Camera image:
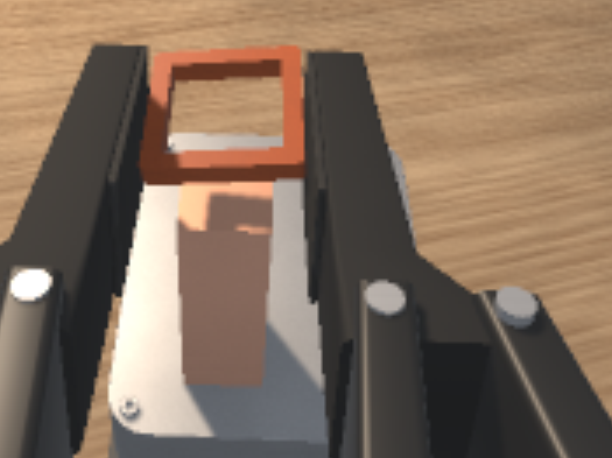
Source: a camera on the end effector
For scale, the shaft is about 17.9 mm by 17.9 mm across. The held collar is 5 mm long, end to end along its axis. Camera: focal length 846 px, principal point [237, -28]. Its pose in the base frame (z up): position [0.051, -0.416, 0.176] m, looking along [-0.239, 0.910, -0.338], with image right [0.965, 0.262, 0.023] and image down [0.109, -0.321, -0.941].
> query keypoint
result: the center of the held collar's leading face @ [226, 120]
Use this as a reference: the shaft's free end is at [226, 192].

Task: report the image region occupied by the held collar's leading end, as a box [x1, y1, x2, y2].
[142, 62, 306, 187]
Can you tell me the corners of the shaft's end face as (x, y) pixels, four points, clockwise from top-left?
[184, 155], [271, 158], [272, 232], [176, 229]
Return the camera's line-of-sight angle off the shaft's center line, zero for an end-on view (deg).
39
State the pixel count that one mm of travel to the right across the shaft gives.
5.1
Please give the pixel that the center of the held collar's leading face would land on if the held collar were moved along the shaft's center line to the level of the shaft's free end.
[226, 186]
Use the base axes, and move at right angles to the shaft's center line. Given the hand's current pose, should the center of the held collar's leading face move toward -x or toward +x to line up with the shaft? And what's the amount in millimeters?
0.4 mm +x
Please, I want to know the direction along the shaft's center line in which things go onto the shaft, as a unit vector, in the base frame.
[-0.07, 0.27, -0.96]
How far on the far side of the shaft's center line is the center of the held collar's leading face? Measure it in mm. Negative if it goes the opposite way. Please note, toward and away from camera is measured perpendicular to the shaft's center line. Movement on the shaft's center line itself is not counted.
1.4
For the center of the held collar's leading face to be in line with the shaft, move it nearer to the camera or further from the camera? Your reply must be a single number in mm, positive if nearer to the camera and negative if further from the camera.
1.4
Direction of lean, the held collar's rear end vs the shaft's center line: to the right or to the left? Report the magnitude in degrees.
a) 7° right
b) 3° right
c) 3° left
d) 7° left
d
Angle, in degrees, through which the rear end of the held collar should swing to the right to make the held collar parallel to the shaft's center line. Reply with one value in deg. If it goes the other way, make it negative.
7
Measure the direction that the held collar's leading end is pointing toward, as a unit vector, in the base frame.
[0.03, 0.34, -0.94]
